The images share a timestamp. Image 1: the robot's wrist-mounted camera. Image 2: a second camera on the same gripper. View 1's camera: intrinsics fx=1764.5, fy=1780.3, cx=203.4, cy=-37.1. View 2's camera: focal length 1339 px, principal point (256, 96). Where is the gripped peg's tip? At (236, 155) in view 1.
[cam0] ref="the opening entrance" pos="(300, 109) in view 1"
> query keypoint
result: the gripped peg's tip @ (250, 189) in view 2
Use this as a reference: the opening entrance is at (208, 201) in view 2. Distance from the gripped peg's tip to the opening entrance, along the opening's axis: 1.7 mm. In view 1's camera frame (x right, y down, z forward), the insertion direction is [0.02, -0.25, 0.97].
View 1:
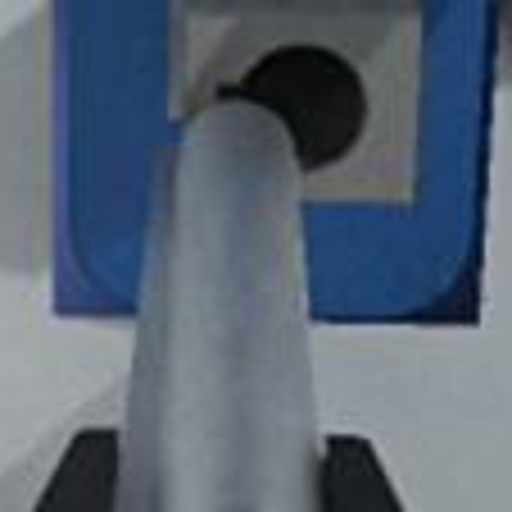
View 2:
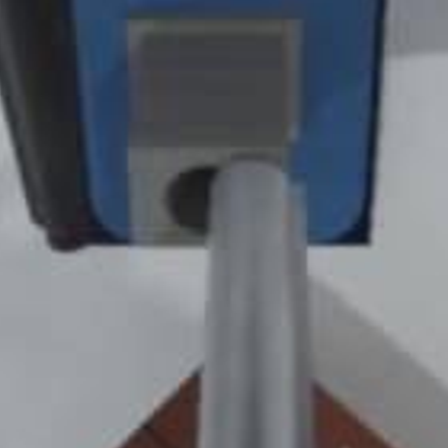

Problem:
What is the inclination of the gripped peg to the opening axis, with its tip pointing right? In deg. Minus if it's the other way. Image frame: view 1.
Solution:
0
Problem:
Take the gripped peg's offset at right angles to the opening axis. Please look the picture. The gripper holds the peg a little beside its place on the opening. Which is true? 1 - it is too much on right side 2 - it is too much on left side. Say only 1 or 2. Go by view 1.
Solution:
2
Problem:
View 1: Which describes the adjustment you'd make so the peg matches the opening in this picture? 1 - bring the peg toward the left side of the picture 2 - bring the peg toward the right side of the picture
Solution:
2
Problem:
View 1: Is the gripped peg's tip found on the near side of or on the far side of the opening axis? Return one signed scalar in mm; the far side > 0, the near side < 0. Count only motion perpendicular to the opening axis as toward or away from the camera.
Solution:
3
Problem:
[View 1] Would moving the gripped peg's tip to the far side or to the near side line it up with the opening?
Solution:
near side
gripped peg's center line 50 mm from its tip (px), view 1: (235, 510)
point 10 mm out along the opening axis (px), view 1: (305, 155)
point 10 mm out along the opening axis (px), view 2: (206, 259)
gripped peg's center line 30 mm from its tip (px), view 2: (248, 386)
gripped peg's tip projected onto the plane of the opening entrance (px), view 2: (251, 180)
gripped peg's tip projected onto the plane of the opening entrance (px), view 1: (236, 148)
